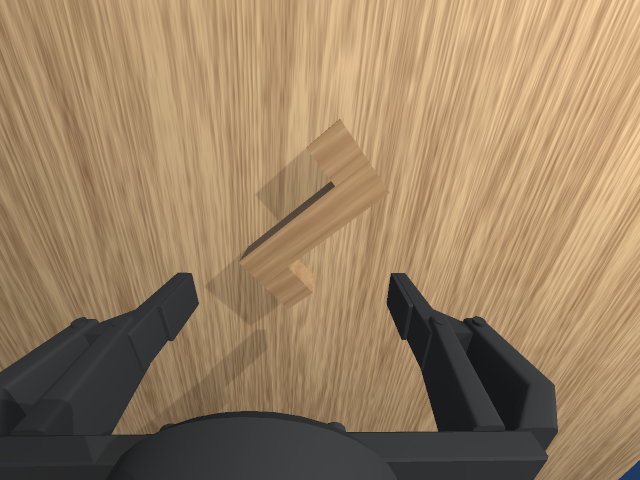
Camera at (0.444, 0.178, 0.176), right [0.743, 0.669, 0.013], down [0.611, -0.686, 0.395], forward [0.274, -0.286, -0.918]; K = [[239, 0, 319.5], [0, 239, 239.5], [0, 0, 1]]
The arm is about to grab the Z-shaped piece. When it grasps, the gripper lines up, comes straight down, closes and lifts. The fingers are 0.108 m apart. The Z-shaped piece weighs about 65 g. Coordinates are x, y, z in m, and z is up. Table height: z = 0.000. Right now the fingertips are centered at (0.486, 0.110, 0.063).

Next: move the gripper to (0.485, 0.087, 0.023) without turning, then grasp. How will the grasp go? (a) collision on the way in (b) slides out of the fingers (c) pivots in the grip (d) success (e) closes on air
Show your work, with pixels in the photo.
Open fingertips: (204, 275) and (349, 275)
Their height above the table: 0.023 m
Way in: clear.
The fingers overlap it by 0.003 m from their tips.
Width at the pads: 0.047 m
Once gripped, the pads press on it head-on.
Weight: about 65 g
Center of mass: (310, 223), 0.045 m horizontally from the middle of where it's gripped
The pads can hold that.
Answer: d
